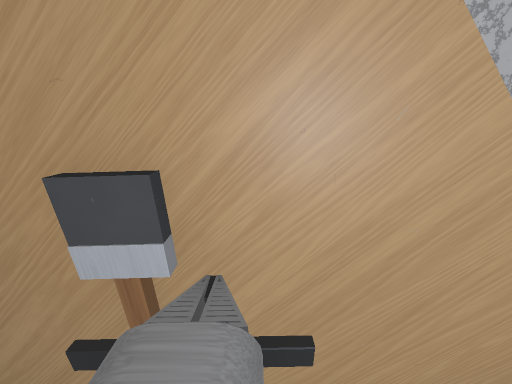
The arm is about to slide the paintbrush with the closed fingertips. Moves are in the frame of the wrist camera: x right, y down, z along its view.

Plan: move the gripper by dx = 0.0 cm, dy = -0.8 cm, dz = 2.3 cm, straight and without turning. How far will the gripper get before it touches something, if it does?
About 0.9 cm

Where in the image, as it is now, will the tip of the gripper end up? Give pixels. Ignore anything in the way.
(220, 255)

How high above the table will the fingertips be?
-1.6 cm

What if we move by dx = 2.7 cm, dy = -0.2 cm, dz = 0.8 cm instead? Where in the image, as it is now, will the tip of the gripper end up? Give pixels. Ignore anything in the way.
(251, 270)

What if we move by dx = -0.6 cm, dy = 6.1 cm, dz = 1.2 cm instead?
(209, 348)
